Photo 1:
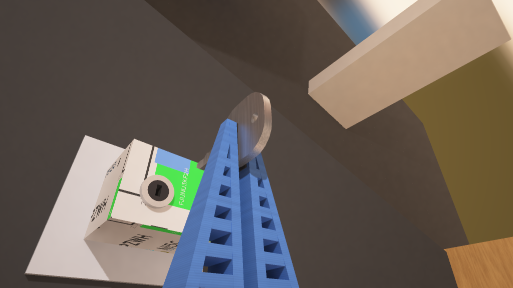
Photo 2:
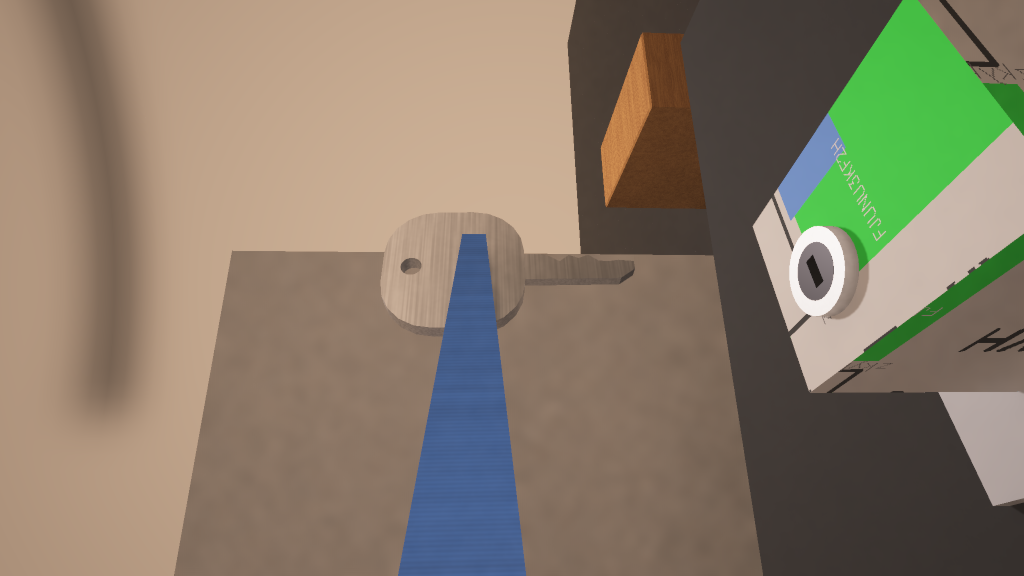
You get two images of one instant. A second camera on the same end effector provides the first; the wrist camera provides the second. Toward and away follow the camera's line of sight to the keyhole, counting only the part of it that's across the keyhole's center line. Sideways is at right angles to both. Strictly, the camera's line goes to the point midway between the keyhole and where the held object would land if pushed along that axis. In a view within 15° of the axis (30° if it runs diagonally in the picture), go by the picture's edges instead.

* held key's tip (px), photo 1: (198, 166)
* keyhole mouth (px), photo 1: (158, 190)
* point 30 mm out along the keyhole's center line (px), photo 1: (186, 169)
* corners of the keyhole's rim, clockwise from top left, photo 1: (157, 184), (162, 185), (159, 196), (155, 195)
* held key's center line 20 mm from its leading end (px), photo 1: (222, 147)
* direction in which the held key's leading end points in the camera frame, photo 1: [-0.63, 0.45, 0.64]
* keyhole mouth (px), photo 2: (814, 271)
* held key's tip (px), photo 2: (633, 268)
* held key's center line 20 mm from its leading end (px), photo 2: (531, 269)
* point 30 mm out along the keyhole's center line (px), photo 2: (670, 270)
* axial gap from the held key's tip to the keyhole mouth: 0.0383 m
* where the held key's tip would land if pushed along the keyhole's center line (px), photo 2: (822, 269)
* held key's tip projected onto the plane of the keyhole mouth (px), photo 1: (161, 193)
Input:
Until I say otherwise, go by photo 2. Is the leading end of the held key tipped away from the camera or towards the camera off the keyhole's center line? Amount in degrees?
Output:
1.8° towards
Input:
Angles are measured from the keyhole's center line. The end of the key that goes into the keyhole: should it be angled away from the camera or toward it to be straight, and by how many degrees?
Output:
Away from the camera, 1.8°
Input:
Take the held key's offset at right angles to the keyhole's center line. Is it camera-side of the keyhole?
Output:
Yes.
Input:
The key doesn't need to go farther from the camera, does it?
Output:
Yes, it does.
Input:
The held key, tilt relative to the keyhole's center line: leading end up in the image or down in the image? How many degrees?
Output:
1.2° up
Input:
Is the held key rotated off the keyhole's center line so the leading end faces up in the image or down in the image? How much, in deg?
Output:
1.2° up
